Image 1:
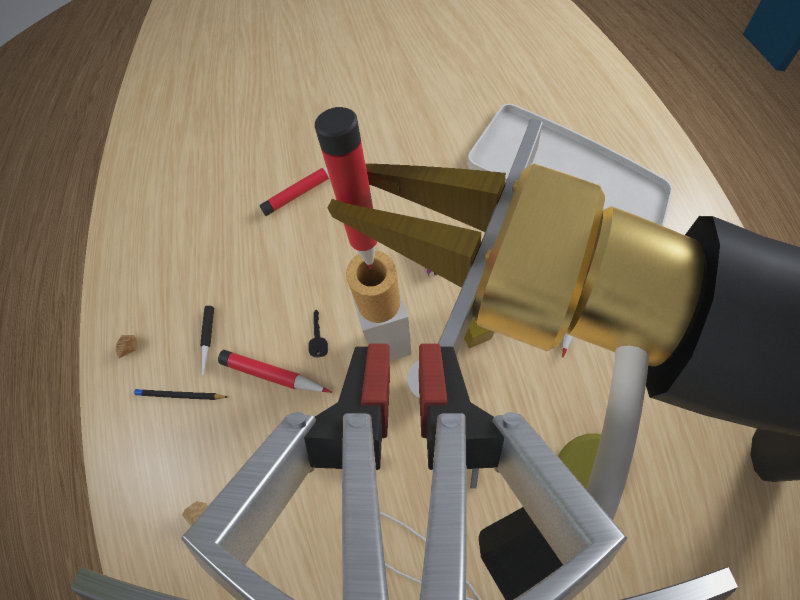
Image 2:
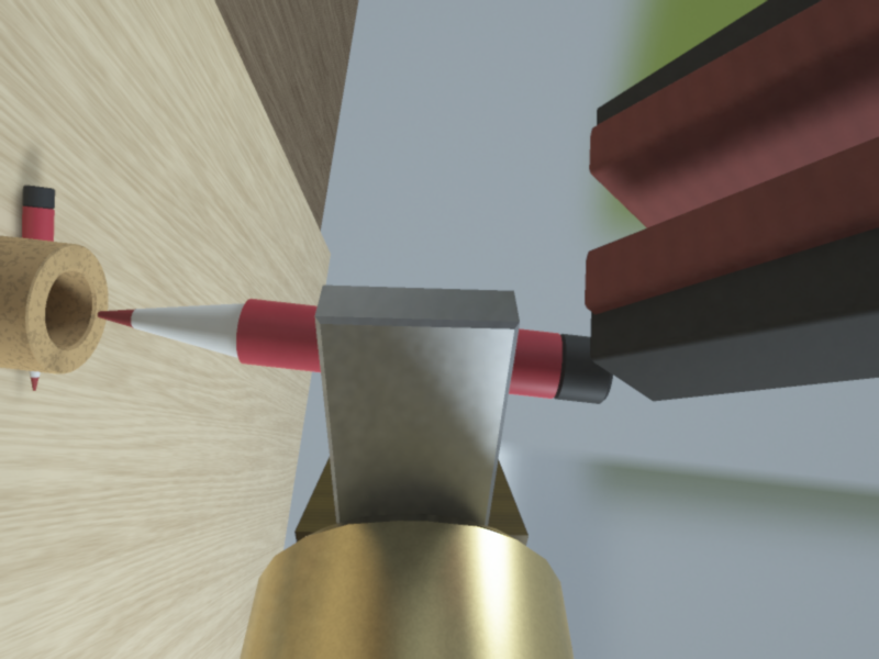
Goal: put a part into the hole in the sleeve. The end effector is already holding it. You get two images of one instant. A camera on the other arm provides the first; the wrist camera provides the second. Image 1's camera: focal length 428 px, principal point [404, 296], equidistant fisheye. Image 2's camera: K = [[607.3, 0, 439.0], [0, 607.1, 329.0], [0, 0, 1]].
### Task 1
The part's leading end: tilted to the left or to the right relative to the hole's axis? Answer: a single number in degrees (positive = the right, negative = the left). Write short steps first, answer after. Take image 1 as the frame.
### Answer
Leading end at [371, 267]
50 mm back along its center line: [360, 225]
If it were straight, that would be at [360, 225]
The difference has a component of 0.1 px to the left
At about 1.95 px/mm, that's 0.1 / 1.95 = 0.1 mm
Its back end leans asin(0.1 / 50) = 0° that way
=> 0
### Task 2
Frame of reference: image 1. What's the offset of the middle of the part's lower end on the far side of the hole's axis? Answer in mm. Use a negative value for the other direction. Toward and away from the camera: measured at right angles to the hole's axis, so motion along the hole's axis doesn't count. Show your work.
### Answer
Image 1: leading end at [371, 267], hole at [371, 272]
Image 2: leading end at [99, 314], hole at [72, 309]
Let g be the gap along the axis, d the offset away from image 1's camera, and s the offset to the right in image 1
s ≈ 0.6 mm
In image 1 it looks 2.6 mm out along the axis: 0.44 g + 0.9 d = 2.6
In image 2 it looks 5.7 mm out along the axis: 0.85 g + 0.51 d - 0.1 s = 5.7
Solving: g = 7.1 mm, d = -0.6 mm
=> -0.6
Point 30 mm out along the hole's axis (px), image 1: [365, 249]
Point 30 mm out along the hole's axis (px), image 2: [193, 323]
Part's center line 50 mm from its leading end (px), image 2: [301, 337]
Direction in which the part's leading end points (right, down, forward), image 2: [-0.99, -0.11, 0.00]
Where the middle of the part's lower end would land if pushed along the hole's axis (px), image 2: [70, 311]
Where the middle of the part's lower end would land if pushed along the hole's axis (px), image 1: [372, 272]
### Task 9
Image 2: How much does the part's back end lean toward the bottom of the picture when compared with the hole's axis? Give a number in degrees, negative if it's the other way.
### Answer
0
